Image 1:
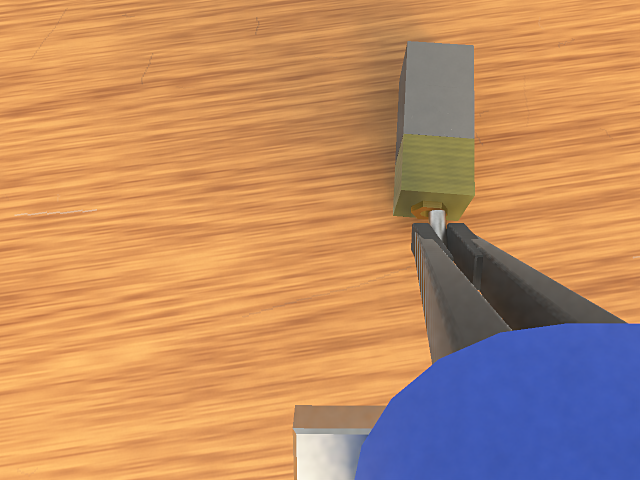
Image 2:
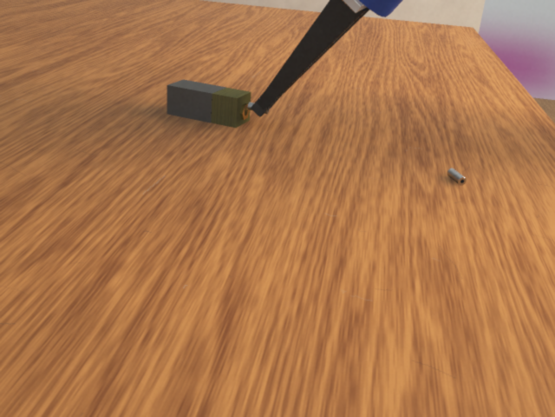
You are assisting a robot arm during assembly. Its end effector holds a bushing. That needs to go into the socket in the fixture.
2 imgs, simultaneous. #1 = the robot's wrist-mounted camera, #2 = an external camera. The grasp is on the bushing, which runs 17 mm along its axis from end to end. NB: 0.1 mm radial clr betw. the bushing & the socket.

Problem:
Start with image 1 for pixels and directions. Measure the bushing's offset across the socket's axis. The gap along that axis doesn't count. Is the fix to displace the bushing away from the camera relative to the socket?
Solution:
Yes

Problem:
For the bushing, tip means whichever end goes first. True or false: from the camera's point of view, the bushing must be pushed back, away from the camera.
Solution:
True
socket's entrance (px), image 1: [429, 213]
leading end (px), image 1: [436, 212]
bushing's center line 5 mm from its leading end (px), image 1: [437, 225]
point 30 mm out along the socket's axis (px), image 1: [427, 290]
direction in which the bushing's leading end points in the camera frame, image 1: [0.01, -0.96, 0.27]
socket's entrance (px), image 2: [246, 111]
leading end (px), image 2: [249, 105]
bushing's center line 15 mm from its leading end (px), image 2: [266, 109]
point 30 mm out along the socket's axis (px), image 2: [279, 118]
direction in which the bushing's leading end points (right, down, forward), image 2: [-0.94, -0.25, 0.22]
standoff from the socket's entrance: 0.0014 m
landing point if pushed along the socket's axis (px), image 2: [247, 105]
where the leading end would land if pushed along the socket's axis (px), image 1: [437, 209]

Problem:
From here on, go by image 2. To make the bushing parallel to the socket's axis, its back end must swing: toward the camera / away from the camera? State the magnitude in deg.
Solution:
toward, 5.8°
